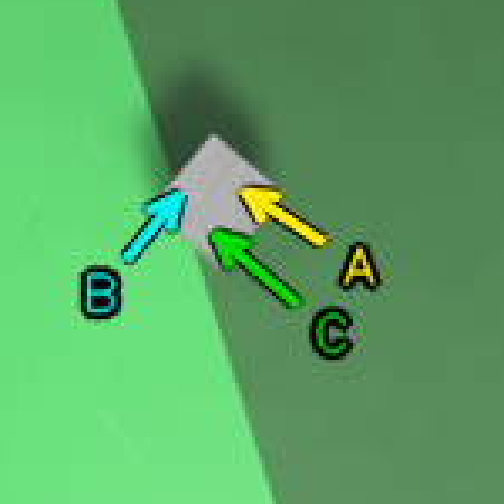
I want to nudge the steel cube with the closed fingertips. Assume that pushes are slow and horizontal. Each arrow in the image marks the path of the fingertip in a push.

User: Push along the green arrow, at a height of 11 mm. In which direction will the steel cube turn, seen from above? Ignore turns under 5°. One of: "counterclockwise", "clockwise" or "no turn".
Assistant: clockwise
